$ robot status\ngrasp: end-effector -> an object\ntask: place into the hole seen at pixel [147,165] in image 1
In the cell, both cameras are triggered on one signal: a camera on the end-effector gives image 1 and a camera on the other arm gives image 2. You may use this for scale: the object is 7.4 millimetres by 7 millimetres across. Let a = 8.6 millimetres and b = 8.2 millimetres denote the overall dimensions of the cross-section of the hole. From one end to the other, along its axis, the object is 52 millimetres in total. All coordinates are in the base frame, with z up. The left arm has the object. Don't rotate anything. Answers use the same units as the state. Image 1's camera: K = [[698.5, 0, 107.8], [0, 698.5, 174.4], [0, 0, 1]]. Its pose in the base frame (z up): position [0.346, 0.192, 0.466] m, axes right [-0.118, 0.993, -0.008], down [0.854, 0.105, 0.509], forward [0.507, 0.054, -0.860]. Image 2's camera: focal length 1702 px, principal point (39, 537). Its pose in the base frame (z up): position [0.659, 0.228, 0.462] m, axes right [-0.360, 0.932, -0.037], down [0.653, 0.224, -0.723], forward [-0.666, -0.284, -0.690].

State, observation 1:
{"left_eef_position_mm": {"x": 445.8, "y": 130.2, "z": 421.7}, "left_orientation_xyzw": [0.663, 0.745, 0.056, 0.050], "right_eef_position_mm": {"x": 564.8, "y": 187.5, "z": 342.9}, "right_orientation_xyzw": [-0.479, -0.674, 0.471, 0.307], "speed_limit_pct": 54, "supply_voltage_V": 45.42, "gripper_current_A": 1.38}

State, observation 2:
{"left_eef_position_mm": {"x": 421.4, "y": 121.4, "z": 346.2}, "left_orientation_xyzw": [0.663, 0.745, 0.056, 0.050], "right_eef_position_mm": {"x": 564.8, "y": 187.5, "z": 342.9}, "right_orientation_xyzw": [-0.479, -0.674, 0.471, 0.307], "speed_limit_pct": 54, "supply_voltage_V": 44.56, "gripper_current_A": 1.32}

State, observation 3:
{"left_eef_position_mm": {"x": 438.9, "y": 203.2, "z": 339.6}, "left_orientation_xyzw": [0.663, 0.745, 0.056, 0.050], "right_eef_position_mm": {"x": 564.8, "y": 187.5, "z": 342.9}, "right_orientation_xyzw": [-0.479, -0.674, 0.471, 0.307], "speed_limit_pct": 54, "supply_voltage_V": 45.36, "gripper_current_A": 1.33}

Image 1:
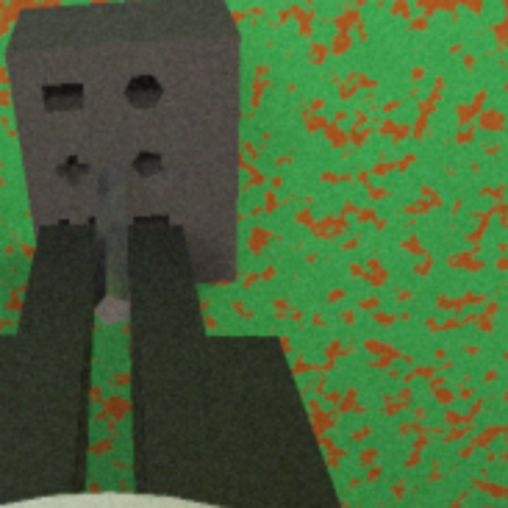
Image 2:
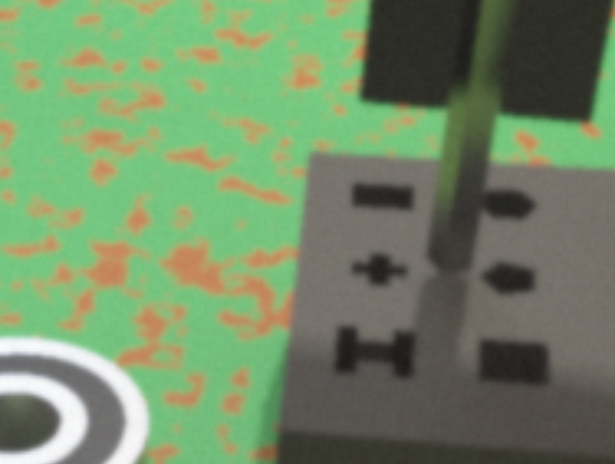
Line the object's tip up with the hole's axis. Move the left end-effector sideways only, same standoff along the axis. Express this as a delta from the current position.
{"x": -2.1, "y": 8.8, "z": 0.0}

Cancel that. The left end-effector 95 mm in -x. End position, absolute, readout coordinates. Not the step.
{"x": 343.9, "y": 203.2, "z": 339.6}
